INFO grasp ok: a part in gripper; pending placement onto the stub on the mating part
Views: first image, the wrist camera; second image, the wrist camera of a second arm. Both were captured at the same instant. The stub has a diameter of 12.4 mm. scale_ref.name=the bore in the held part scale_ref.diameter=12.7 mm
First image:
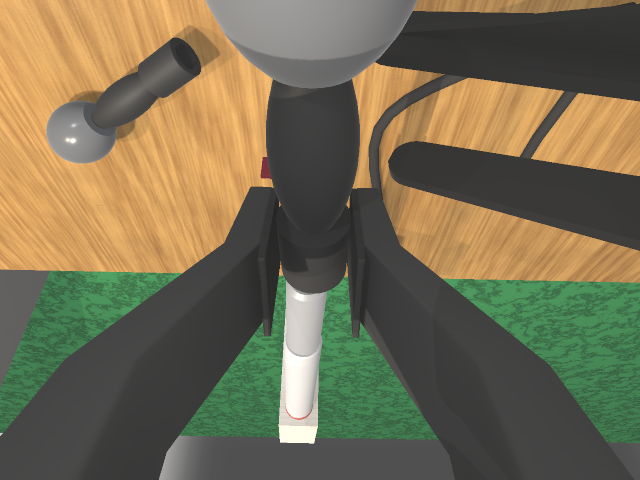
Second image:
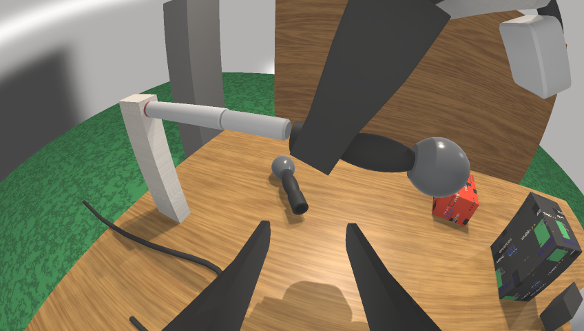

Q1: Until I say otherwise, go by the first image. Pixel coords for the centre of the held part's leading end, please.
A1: (314, 265)

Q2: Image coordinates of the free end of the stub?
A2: (307, 280)

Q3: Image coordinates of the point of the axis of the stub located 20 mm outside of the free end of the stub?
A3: (309, 240)

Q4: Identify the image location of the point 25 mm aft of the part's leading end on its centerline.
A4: (313, 209)

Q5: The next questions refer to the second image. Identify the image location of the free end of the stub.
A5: (288, 130)

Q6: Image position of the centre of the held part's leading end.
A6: (294, 136)

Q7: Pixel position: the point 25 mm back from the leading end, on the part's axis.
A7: (339, 145)

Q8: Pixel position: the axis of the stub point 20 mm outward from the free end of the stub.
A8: (323, 137)

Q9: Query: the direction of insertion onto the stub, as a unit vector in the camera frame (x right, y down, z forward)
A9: [-0.93, -0.23, 0.28]

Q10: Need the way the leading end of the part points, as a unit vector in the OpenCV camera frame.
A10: [-0.95, -0.21, 0.24]

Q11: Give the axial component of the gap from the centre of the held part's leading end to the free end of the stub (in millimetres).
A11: 4.3

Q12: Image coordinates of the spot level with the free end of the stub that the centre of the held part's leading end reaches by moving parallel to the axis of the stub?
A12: (287, 135)

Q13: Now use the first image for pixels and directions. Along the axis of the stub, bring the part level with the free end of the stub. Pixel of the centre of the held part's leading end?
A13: (313, 273)

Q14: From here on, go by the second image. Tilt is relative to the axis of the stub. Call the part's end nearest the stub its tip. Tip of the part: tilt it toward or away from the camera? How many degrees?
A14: Away, 3°

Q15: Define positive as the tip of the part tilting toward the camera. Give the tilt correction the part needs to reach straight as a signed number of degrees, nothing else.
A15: -3

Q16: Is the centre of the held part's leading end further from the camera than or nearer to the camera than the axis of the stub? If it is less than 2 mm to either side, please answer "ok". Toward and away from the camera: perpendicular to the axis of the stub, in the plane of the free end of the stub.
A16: ok

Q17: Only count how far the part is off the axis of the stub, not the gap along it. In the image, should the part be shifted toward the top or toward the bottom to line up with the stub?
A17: Toward the top

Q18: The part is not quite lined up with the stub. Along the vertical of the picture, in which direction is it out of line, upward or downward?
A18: Downward

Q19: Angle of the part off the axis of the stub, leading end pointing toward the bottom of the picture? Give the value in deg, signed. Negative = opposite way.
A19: +1

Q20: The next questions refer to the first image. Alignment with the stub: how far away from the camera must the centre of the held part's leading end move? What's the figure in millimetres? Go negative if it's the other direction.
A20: -2.4

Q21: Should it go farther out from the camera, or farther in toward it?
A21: Farther in toward the camera, 2.4 mm.
